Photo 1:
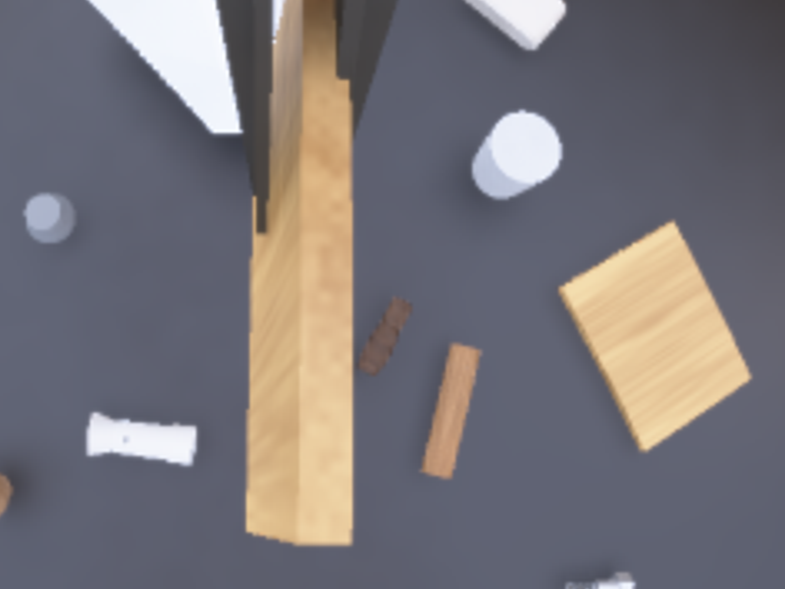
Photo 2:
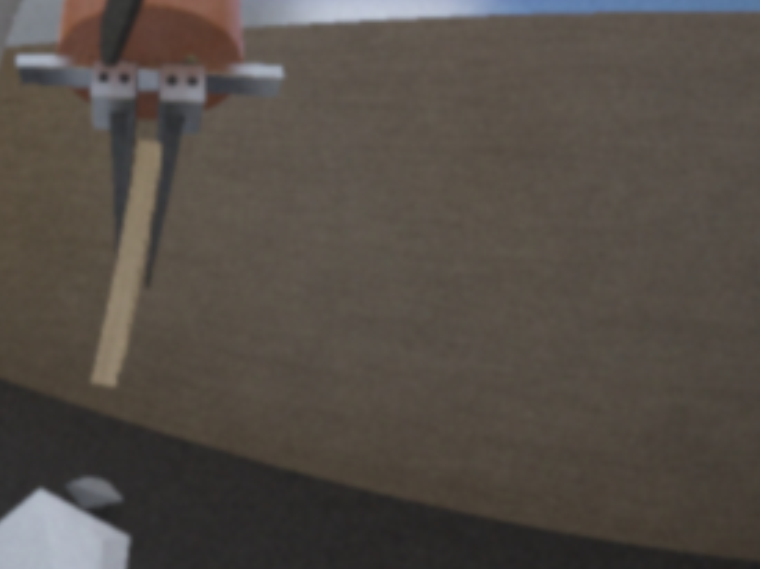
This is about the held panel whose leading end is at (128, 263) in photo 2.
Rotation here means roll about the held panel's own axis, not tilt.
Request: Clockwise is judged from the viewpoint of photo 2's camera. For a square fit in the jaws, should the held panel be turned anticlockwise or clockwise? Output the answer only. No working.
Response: anticlockwise
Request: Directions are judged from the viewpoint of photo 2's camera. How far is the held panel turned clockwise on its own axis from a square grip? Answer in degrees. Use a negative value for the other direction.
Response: 6
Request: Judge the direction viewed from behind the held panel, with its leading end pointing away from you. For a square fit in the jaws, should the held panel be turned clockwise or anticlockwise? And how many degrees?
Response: clockwise, 6°
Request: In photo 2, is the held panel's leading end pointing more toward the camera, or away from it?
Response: toward
